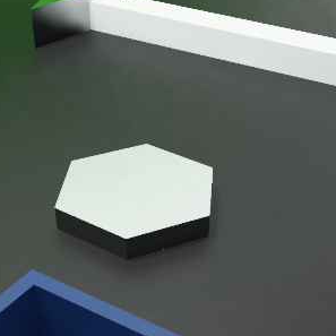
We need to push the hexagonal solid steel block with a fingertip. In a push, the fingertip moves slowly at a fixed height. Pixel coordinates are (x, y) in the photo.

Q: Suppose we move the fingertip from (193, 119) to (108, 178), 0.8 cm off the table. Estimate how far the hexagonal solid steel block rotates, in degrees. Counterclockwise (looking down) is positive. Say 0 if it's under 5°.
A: 19
